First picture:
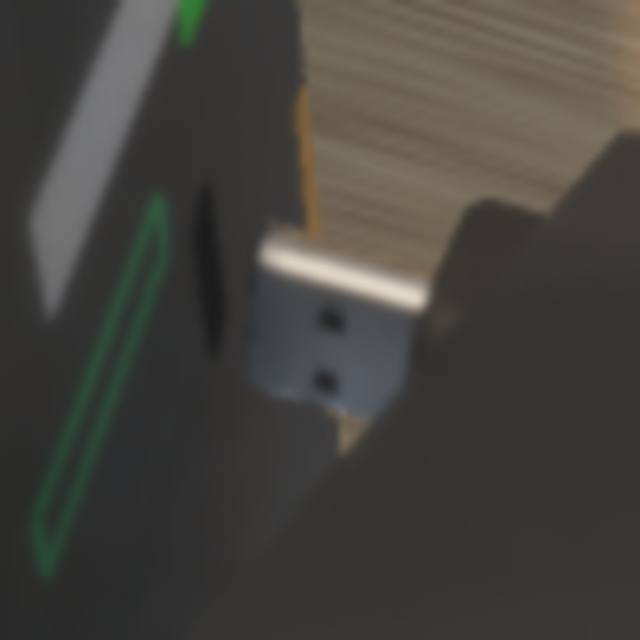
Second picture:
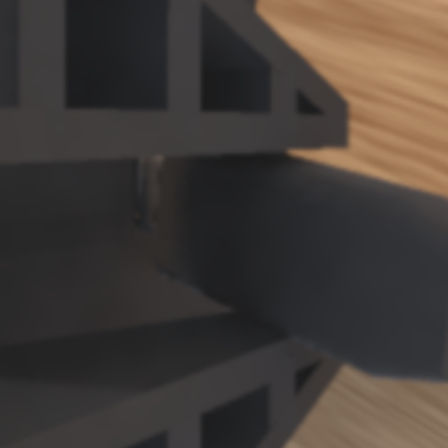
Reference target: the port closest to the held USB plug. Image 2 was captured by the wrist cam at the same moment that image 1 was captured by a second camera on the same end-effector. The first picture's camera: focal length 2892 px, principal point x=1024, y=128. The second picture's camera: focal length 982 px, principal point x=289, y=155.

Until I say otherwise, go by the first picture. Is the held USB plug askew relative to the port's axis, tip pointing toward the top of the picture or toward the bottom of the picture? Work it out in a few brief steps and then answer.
Tip at x=257, y=305
10 mm back along its center line: x=505, y=376
If it were straight, that would be at x=514, y=331
The difference has a component of 45.6 px toward the bottom of the picture
At about 25.75 px/mm, that's 45.6 / 25.75 = 1.8 mm
Its back end leans asin(1.8 / 10) = 10° that way, so its tip points toward the top of the picture
=> Up
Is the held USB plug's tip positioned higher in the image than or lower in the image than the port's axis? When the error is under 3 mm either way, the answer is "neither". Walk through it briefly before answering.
Tip at x=257, y=305, port at x=210, y=273
Gap along the axis ≈ 2.2 mm
Pushed straight in, it lands at x=201, y=299
Its miss has a component of 26.9 px toward the bottom of the picture
Scale that way ≈ 25.72 px/mm
Offset = 26.9 / 25.72 = 1.0 mm
=> neither
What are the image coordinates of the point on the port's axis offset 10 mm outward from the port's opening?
x=465, y=299
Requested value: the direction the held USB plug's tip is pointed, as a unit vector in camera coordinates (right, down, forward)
[-0.96, -0.28, -0.03]
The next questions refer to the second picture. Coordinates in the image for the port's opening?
x=146, y=185
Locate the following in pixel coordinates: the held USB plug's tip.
x=150, y=188
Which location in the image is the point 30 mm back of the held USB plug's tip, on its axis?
x=376, y=273
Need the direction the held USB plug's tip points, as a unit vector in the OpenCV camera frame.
[-0.65, -0.18, 0.73]
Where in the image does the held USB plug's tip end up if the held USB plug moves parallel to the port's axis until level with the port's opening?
x=136, y=186
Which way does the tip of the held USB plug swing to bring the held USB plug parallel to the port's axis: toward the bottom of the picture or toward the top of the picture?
Down
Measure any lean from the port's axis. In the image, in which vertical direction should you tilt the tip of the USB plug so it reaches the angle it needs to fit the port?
Down
